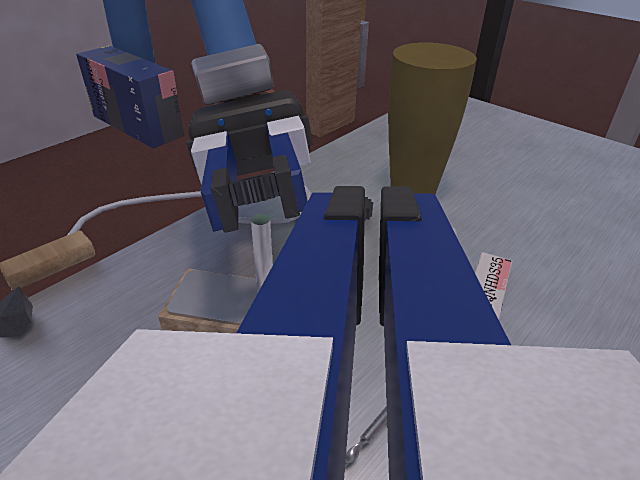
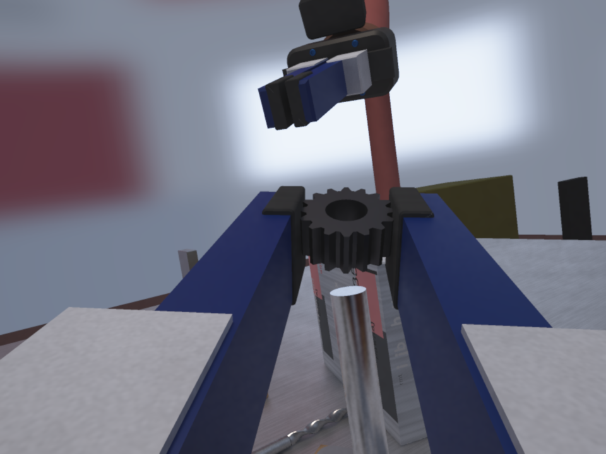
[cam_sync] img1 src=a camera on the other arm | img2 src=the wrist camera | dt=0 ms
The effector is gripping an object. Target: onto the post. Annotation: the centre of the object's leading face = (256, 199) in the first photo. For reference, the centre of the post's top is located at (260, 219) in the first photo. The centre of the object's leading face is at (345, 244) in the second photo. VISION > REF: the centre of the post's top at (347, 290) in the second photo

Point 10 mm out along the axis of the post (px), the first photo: (259, 204)
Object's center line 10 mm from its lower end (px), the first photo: (252, 181)
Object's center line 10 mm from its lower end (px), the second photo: (346, 215)
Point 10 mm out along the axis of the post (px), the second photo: (343, 257)
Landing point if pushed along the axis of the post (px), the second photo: (351, 289)
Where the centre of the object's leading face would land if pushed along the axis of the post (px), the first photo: (258, 220)
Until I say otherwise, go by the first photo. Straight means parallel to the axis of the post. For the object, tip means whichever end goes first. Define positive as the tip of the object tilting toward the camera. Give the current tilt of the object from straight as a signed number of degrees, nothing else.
27.2
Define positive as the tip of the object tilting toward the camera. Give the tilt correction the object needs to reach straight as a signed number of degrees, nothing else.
-27.2
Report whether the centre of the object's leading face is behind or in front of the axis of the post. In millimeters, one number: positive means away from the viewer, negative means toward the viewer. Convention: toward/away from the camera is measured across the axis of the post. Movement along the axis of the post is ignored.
-0.9
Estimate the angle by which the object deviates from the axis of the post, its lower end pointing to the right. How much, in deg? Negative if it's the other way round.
9.3
